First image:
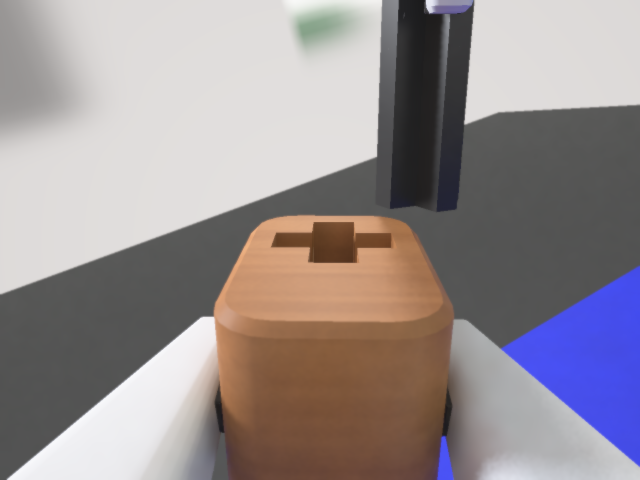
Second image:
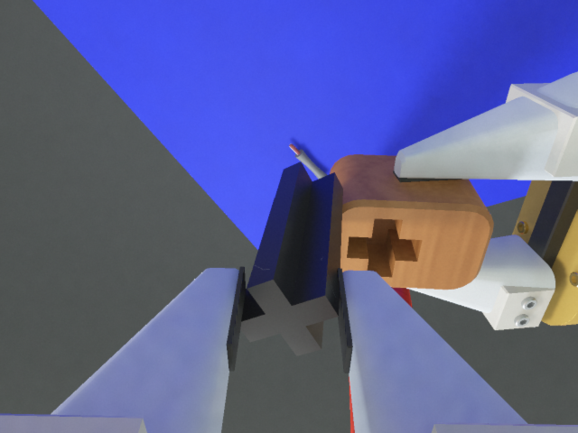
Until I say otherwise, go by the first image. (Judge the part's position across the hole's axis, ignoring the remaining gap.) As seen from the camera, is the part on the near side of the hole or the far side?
far

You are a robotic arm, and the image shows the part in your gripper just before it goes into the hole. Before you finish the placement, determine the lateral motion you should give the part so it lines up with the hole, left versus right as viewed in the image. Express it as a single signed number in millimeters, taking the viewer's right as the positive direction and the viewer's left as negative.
-15 mm

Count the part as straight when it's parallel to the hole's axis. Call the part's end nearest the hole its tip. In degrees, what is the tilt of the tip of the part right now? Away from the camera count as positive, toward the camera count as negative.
-3°

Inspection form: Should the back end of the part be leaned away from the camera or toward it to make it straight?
The back end should be leaned 3° toward the camera.

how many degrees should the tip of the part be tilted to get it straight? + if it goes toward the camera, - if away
-3°
